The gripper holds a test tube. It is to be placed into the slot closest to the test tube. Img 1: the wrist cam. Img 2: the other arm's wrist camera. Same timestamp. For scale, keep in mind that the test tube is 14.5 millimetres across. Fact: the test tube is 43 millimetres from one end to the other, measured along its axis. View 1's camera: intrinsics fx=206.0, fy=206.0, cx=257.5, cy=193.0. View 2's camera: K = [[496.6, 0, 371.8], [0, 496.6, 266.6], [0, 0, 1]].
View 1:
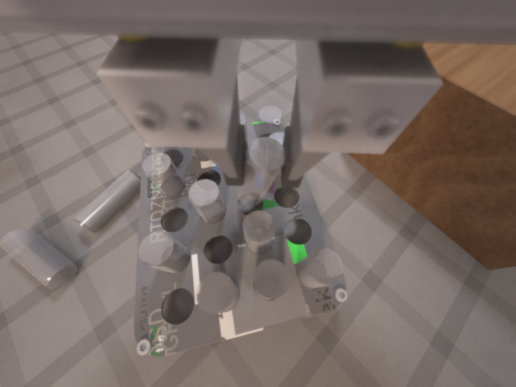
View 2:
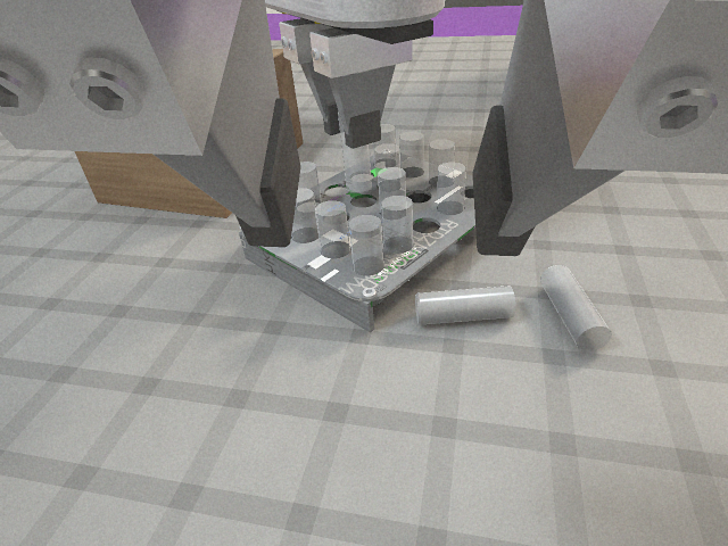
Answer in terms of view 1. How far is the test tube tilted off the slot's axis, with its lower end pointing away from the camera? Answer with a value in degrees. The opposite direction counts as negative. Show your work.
Lower end at (250, 194)
30 mm back along its center line: (260, 169)
If it were straight, that would be at (247, 162)
The difference has a component of 6.6 px nearer to the camera
At about 1.89 px/mm, that's 6.6 / 1.89 = 3.5 mm
Its back end leans asin(3.5 / 30) = 7° that way, so its lower end points further from the camera
Final answer: 7
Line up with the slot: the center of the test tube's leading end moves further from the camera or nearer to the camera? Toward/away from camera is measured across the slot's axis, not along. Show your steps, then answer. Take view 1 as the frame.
View 1: lower end at (250, 194), slot at (250, 203)
View 2: lower end at (359, 190), slot at (363, 200)
Let g be the gap along the axis, d the offset away from view 1's camera, and s the offset to the right in view 1
s ≈ 0.2 mm
In view 1 it looks 5.3 mm out along the axis: 0.42 g + 0.91 d = 5.3
In view 2 it looks 6.1 mm out along the axis: 0.87 g - 0.29 d + 0.39 s = 6.1
Solving: g = 7.7 mm, d = 2.3 mm
Final answer: nearer
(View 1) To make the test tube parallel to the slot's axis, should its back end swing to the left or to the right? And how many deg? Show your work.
Lower end at (250, 194)
30 mm back along its center line: (260, 169)
If it were straight, that would be at (247, 162)
The difference has a component of 12.3 px to the right
At about 2.3 px/mm, that's 12.3 / 2.3 = 5.3 mm
Its back end leans asin(5.3 / 30) = 10° that way, so its lower end points to the left
Final answer: left, 10°
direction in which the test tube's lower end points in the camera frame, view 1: [-0.19, 0.37, 0.91]
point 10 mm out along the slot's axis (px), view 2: (362, 185)
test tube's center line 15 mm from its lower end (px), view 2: (356, 163)
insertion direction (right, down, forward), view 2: [0.07, 0.80, 0.60]
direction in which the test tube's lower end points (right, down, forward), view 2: [0.09, 0.91, 0.41]
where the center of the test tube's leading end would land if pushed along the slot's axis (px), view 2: (360, 202)
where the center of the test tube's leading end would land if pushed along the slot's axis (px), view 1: (250, 200)
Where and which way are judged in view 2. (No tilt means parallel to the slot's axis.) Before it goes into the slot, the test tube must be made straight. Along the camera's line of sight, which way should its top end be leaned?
Toward the camera
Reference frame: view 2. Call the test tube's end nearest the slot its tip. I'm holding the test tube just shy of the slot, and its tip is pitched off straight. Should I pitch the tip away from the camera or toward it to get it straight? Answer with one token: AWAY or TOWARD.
AWAY
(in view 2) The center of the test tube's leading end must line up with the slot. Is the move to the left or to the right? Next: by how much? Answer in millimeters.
right, 1.9 mm
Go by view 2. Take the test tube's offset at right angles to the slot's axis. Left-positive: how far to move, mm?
-1.9 mm
